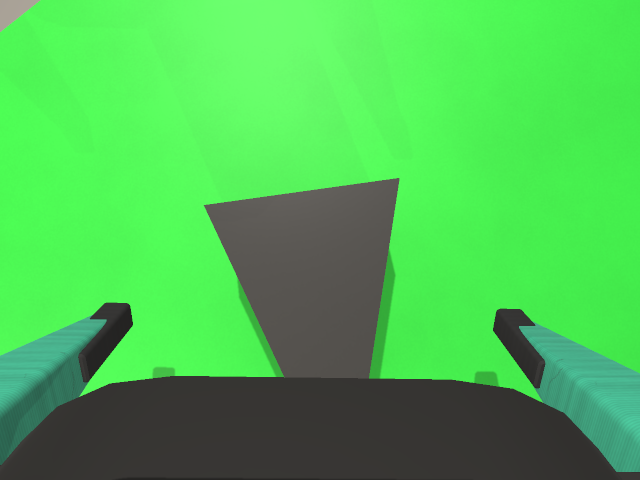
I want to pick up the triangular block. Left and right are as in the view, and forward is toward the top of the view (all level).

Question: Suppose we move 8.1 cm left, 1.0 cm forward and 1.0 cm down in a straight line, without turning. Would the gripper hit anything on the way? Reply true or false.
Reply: true
